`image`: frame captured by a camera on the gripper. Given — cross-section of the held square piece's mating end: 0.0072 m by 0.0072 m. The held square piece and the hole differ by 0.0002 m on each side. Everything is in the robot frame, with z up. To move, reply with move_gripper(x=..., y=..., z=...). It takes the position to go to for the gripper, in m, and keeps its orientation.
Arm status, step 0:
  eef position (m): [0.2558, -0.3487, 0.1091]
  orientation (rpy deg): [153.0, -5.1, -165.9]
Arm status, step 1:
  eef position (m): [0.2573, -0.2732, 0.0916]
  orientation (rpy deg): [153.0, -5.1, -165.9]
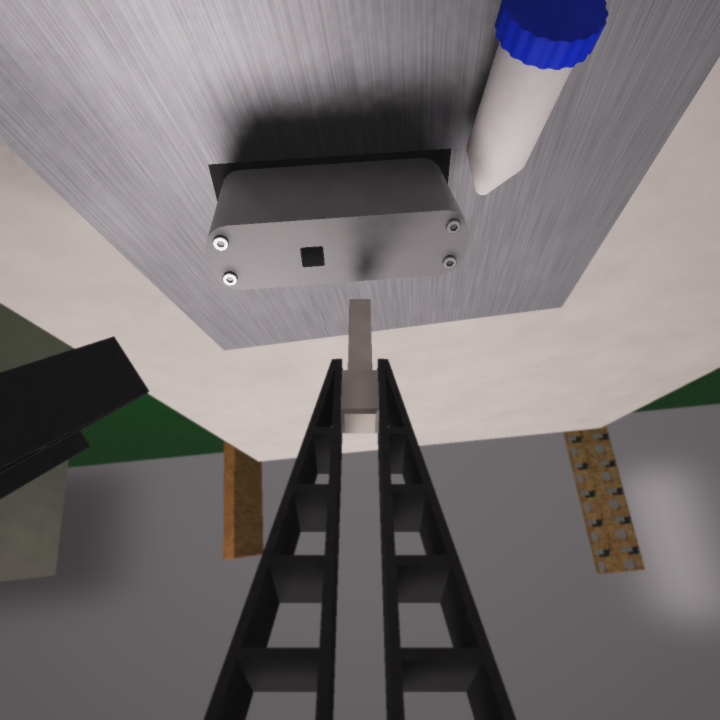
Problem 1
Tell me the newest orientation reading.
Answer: [153.0, -5.1, -165.9]
